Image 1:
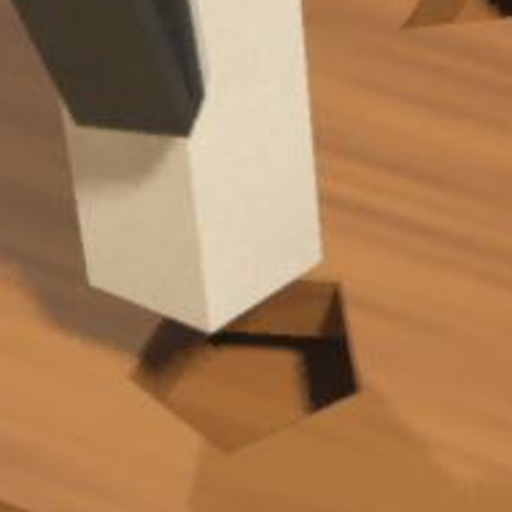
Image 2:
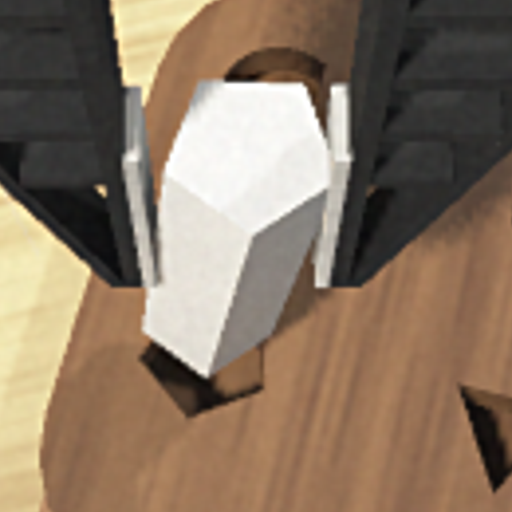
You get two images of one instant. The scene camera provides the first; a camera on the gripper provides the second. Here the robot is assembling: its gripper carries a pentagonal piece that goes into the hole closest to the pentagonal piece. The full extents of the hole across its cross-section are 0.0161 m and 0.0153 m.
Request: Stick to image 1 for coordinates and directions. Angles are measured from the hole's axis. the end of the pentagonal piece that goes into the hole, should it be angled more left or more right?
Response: right
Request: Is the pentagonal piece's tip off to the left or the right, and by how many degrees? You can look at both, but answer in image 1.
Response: The left, 4°
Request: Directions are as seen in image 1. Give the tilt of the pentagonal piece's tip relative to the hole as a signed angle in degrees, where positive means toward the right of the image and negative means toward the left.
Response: -4°
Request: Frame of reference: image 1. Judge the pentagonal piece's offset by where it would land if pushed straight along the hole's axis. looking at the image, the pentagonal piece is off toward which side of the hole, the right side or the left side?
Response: the left side
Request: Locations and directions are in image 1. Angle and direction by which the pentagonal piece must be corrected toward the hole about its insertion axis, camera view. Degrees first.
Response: 15° clockwise
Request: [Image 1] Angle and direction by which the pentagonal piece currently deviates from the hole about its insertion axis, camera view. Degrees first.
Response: 15° counterclockwise
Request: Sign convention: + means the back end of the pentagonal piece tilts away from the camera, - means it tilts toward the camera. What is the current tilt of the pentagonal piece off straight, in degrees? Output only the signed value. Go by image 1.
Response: +4
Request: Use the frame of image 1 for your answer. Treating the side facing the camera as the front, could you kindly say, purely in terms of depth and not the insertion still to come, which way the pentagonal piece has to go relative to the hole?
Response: Toward the front
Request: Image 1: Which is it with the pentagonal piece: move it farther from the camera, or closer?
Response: Move it closer to the camera, 0.8 mm.
